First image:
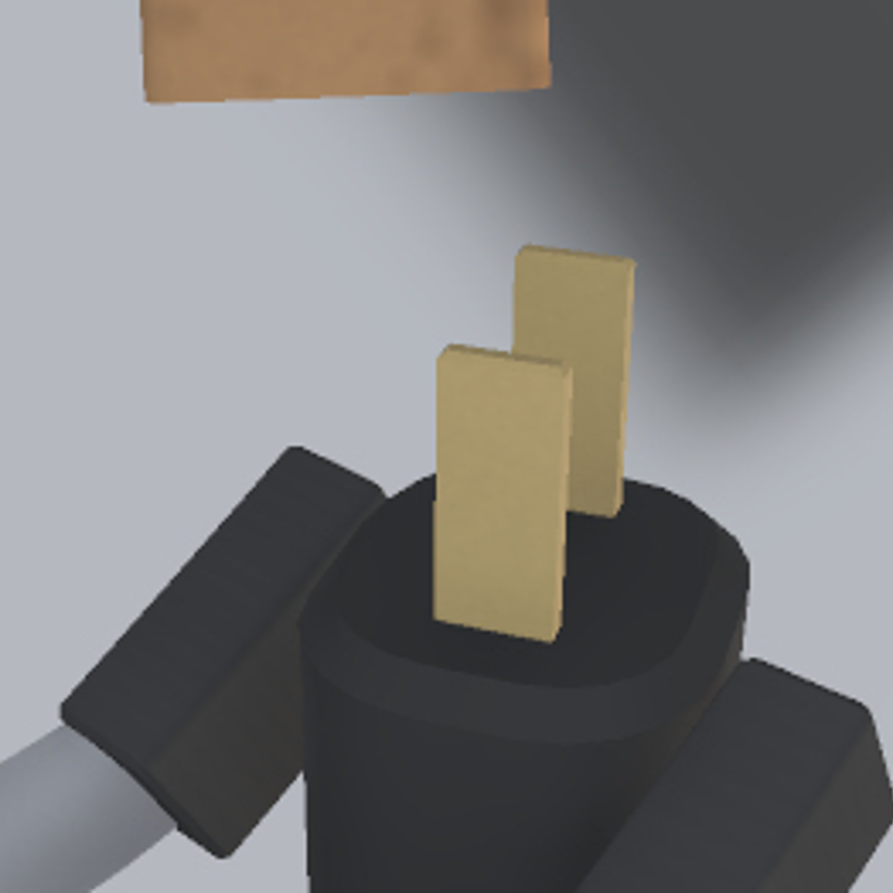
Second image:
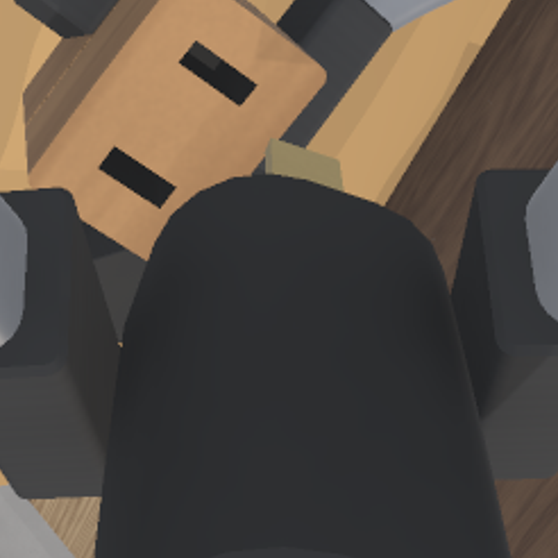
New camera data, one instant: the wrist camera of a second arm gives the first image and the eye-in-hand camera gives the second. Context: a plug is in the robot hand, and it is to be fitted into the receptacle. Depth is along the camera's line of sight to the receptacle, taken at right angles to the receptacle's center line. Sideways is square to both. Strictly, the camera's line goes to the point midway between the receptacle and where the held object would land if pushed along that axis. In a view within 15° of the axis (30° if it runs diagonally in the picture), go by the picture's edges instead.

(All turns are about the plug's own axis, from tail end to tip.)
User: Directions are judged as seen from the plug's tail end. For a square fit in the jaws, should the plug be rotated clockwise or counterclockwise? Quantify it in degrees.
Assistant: counterclockwise, 23°

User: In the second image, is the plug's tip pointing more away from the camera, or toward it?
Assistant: away

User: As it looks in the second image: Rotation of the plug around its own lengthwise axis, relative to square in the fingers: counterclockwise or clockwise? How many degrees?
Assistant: clockwise, 23°

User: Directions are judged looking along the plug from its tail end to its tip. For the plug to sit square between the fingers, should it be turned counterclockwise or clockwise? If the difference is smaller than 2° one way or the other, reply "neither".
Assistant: counterclockwise
